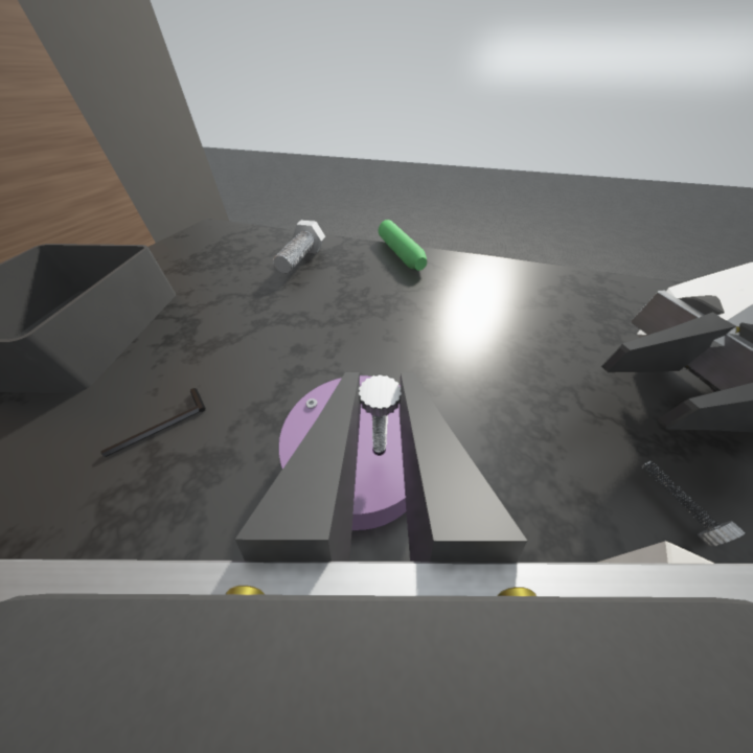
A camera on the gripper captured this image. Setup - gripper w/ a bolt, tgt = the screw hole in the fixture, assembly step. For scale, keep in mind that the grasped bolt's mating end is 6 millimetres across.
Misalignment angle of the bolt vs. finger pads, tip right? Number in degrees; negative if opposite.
0
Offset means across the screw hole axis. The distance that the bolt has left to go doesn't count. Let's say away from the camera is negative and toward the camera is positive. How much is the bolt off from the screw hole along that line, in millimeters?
+4.5 mm
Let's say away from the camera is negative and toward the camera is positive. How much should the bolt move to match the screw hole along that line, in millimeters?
-4.5 mm
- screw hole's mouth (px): [379, 449]
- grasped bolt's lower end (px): [379, 446]
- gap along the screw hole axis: 11.4 mm
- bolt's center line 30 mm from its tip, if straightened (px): [380, 405]
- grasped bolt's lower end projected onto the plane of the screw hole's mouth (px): [379, 458]
